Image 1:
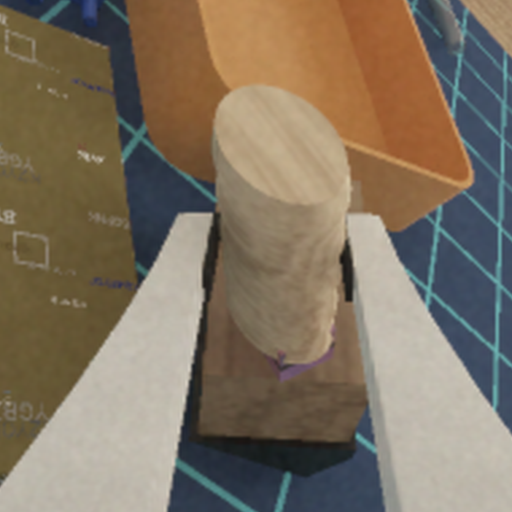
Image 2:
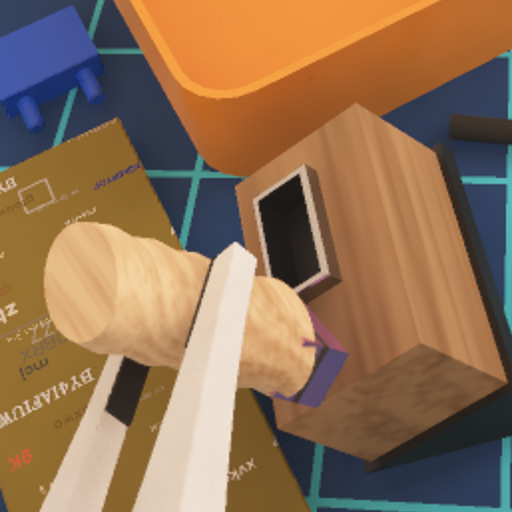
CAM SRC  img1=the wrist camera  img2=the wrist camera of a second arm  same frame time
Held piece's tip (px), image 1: [278, 326]
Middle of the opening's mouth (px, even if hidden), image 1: [279, 233]
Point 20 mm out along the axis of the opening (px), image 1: [290, 176]
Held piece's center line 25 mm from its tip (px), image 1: [278, 256]
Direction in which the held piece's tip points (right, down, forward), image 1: [-0.02, 0.61, 0.79]
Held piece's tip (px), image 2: [305, 345]
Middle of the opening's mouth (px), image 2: [288, 235]
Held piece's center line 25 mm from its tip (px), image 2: [210, 317]
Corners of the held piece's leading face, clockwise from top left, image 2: [292, 289], [349, 353], [319, 405], [264, 337]
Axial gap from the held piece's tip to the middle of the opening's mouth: 1.4 mm
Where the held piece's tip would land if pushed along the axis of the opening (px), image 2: [310, 347]
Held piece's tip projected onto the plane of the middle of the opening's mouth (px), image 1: [277, 330]
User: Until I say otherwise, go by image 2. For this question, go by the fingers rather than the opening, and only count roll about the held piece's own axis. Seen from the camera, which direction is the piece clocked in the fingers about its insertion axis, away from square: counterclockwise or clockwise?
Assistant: counterclockwise
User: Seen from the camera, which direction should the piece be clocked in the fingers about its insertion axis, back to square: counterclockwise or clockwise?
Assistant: clockwise
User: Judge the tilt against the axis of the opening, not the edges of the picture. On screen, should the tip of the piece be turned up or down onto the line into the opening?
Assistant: down
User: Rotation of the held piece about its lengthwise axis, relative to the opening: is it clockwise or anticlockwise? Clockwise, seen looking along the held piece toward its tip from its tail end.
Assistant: Anticlockwise
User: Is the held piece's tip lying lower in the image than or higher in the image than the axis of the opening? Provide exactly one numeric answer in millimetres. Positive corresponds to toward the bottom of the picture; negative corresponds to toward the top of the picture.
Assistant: 18.6
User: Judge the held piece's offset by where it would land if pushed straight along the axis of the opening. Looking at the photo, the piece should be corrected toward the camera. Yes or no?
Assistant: No
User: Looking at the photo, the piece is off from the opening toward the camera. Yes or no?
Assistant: Yes
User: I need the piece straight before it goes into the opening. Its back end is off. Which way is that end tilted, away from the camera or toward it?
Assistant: Away from the camera.
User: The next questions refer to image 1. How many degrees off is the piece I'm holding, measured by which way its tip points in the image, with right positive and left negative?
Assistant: 6.9°
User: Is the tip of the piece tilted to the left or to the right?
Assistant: The tip is tilted to the right.
